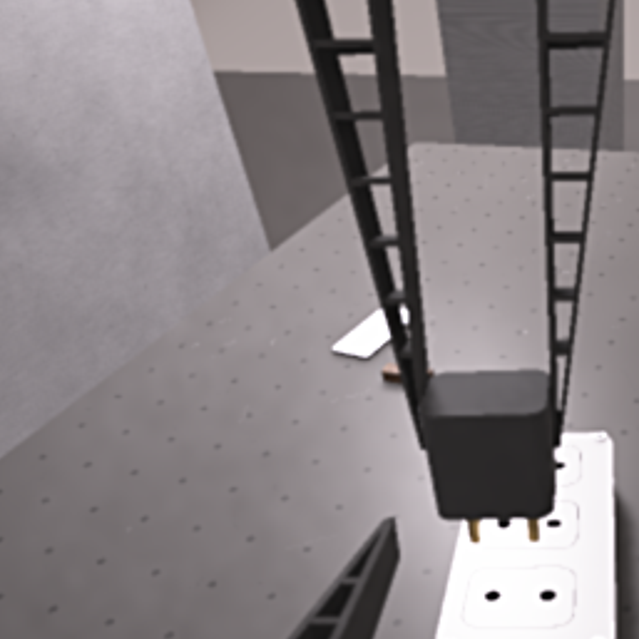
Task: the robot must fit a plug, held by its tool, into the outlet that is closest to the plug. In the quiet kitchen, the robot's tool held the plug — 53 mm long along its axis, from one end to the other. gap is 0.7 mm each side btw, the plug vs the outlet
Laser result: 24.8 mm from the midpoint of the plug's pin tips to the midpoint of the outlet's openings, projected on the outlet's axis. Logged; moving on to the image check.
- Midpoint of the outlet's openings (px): [520, 595]
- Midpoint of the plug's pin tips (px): [505, 541]
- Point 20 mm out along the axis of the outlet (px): [514, 550]
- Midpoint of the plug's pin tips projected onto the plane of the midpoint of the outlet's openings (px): [512, 597]
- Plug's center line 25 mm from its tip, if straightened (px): [496, 476]
